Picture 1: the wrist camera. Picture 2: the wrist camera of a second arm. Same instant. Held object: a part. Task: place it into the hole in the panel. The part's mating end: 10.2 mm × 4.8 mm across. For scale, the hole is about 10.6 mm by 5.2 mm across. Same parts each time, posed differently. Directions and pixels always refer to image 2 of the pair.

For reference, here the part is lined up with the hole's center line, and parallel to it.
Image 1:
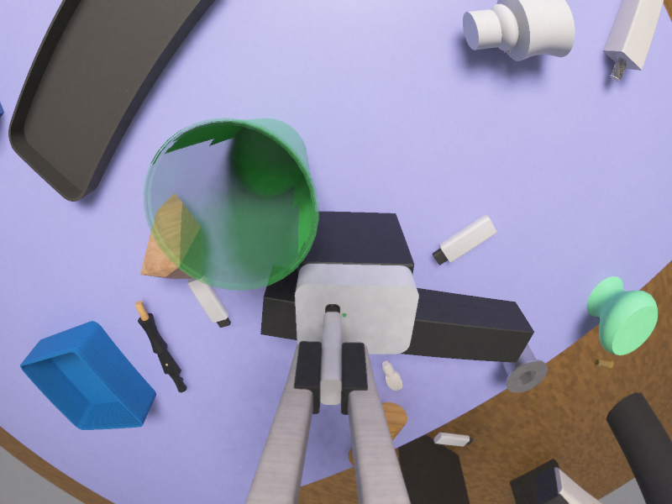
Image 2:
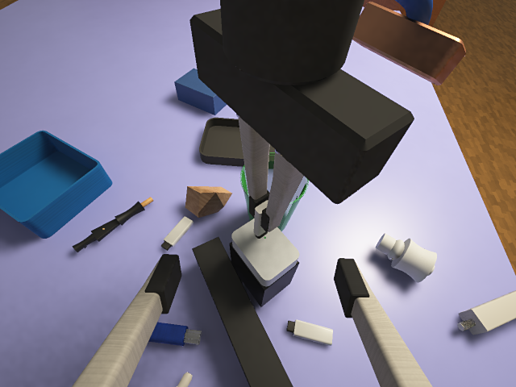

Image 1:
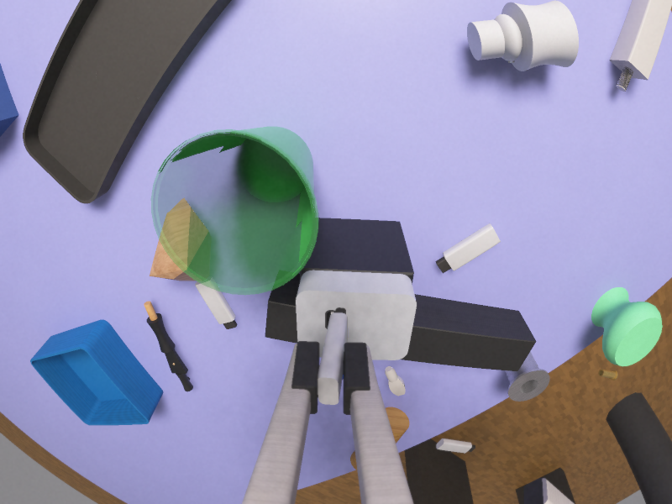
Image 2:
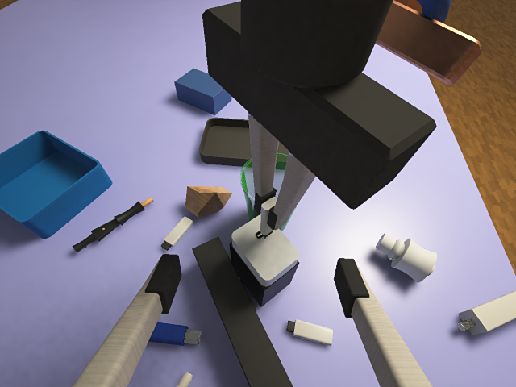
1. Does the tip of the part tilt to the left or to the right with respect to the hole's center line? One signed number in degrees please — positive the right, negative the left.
2.1
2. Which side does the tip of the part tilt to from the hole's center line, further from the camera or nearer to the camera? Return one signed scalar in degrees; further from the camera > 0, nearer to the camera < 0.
-3.1
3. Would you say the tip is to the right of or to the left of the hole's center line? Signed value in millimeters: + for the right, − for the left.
6.1
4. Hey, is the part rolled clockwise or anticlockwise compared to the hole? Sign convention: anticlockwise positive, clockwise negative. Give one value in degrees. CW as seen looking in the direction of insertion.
3.4
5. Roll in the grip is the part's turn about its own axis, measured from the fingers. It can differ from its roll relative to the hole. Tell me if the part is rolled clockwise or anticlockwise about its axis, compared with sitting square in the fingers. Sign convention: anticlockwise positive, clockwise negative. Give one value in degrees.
3.4
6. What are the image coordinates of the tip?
x=268, y=233
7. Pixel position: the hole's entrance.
x=261, y=233
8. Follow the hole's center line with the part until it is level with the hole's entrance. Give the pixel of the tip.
x=267, y=234
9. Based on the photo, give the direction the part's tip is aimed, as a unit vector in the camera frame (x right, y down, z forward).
[-0.02, 0.64, 0.77]
